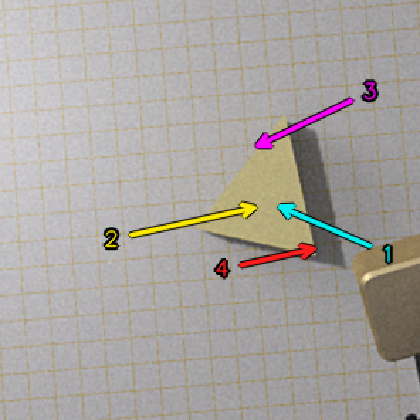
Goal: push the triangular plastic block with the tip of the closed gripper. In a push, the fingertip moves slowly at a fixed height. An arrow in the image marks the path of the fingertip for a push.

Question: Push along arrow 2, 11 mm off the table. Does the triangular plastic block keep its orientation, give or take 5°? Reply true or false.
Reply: false
